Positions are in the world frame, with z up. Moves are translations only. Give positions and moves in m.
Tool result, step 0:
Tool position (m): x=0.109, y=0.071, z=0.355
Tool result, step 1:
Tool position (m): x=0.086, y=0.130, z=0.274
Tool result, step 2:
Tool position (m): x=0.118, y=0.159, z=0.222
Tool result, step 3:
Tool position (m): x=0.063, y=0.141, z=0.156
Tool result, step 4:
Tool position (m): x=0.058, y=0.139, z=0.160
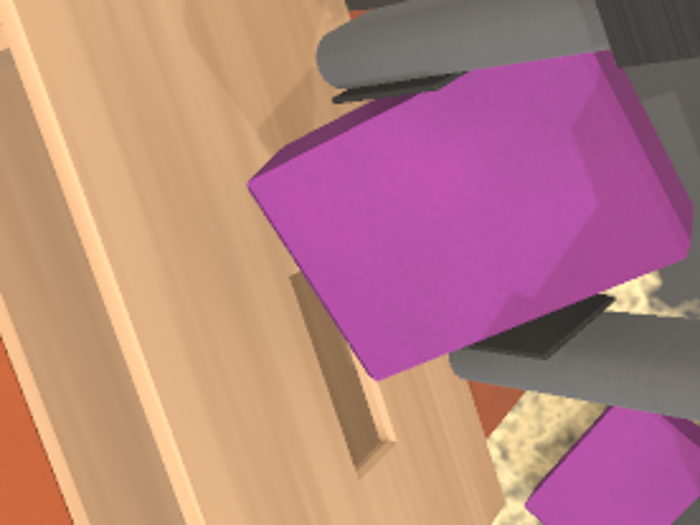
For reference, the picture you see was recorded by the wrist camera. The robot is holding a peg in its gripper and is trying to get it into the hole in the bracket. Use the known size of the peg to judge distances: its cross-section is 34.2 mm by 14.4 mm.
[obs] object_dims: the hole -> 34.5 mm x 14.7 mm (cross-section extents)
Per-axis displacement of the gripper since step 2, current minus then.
x=-0.060, y=-0.020, z=-0.062
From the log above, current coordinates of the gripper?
x=0.058, y=0.139, z=0.160
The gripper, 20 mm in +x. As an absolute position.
x=0.078, y=0.139, z=0.160
